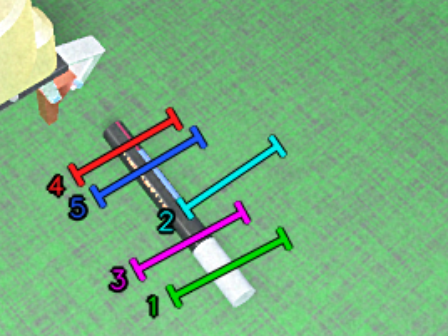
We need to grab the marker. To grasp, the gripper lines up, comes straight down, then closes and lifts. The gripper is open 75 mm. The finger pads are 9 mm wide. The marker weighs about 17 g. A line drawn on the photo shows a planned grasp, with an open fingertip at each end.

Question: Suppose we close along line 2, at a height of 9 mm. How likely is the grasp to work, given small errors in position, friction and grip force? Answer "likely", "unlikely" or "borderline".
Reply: unlikely
